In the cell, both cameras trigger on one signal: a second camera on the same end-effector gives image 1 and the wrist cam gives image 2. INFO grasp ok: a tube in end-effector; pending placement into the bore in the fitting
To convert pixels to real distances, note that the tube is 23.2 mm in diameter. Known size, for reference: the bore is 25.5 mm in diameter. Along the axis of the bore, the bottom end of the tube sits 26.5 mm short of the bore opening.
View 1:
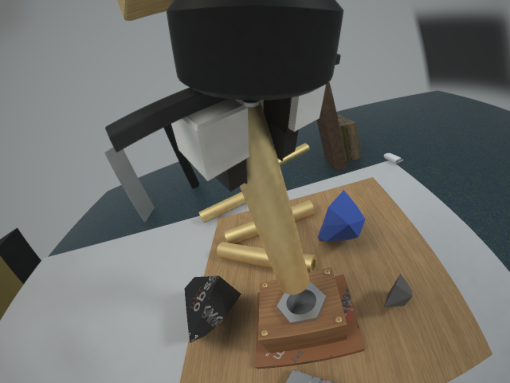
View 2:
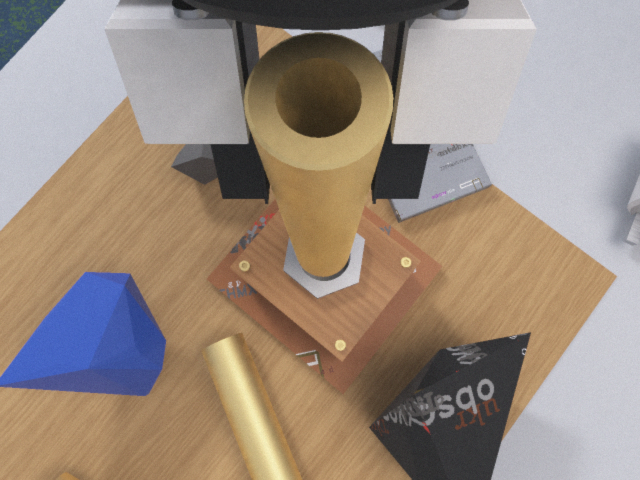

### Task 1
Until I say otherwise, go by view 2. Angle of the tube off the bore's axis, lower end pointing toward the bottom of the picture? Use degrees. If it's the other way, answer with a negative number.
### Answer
0.6
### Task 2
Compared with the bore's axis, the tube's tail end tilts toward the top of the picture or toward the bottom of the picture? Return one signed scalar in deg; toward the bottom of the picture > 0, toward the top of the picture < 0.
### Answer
-0.6
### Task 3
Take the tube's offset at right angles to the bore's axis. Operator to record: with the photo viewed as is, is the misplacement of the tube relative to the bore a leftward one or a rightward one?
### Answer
Leftward
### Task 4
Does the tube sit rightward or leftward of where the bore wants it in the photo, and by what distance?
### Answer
Leftward, 0.9 mm
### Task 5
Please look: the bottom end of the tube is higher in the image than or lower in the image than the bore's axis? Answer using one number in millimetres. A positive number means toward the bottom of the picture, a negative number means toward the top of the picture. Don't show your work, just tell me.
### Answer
1.9
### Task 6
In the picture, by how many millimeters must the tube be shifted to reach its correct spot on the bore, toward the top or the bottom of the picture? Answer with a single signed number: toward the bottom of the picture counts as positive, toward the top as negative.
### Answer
-1.9 mm
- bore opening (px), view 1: [301, 301]
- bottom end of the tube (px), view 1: [294, 282]
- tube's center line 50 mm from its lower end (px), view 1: [279, 234]
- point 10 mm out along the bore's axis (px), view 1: [299, 295]
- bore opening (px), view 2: [324, 254]
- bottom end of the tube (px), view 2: [322, 249]
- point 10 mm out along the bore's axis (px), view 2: [324, 251]
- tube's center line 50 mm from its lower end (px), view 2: [322, 224]
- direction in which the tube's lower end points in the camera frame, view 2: [0.01, 0.19, 0.98]
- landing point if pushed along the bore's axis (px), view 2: [322, 258]
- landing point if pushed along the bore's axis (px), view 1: [300, 299]
